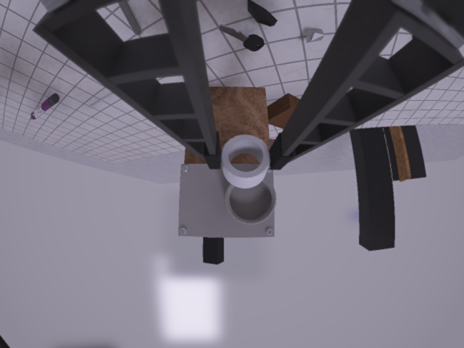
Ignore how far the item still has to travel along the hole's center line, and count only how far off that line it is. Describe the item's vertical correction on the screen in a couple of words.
Move it down
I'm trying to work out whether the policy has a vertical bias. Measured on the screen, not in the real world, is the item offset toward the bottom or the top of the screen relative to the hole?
Top
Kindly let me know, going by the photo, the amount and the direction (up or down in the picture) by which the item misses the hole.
Up, 23.8 mm
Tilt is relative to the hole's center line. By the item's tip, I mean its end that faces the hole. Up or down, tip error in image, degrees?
Down 8°
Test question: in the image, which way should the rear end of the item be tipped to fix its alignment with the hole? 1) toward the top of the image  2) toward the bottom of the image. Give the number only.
2
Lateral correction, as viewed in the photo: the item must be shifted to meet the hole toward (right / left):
Right
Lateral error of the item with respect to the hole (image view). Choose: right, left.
Left
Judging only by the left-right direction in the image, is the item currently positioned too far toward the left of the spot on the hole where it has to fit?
Yes
